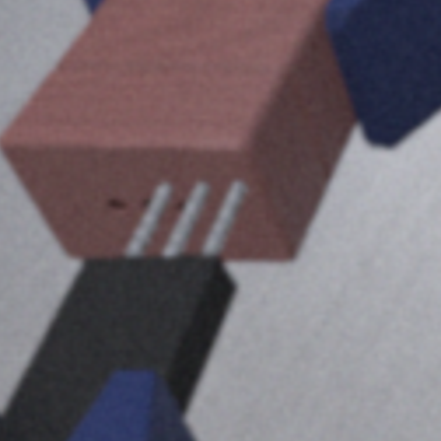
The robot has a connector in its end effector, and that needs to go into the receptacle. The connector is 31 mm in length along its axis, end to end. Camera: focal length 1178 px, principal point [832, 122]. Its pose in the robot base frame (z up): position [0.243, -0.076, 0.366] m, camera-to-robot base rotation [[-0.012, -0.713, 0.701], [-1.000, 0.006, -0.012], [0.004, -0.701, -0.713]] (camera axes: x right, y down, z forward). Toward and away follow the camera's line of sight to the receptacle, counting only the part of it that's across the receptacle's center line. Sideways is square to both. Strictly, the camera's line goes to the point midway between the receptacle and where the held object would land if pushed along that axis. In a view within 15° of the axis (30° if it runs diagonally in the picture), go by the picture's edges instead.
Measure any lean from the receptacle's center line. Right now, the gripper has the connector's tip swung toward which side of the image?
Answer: Left

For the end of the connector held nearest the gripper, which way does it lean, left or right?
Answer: right

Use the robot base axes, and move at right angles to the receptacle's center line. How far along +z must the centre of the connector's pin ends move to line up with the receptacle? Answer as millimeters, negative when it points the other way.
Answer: -6

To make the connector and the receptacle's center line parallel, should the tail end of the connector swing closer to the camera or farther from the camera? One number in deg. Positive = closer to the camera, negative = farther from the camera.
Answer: 1

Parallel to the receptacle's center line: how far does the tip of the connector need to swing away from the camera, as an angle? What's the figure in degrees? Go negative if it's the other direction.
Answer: 1
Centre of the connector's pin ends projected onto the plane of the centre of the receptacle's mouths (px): [223, 151]
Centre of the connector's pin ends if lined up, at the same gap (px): [129, 243]
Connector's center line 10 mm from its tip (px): [148, 304]

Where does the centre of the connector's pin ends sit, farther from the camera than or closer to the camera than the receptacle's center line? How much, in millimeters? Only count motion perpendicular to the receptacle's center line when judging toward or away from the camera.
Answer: Closer, 9 mm

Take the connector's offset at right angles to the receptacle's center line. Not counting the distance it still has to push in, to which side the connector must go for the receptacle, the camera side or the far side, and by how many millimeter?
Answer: To the far side, 9 mm.

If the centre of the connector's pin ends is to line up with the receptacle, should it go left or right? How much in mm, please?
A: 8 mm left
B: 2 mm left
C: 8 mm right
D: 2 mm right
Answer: B

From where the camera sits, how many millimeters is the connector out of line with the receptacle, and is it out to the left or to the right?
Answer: 2 mm, to the right
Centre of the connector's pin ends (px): [203, 187]
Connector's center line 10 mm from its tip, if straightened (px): [140, 299]

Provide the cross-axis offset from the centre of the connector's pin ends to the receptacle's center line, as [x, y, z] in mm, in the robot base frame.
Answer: [-0.2, 7.5, -5.9]
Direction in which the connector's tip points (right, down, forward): [-0.03, -0.71, 0.71]
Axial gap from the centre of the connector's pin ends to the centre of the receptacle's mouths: 4 mm

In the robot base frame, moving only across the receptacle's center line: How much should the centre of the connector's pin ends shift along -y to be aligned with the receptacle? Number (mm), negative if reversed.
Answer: -8

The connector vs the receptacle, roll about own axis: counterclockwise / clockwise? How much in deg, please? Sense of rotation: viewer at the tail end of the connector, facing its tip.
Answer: Counterclockwise, 2°

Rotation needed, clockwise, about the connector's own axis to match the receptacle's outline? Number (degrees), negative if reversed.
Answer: 2

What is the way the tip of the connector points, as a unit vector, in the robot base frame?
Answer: [1.00, 0.02, -0.01]

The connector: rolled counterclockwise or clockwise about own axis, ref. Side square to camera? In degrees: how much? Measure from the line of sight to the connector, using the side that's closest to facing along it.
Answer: Counterclockwise, 36°

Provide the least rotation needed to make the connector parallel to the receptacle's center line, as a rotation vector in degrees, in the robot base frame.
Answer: [0, 3, -2]
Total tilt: 3°
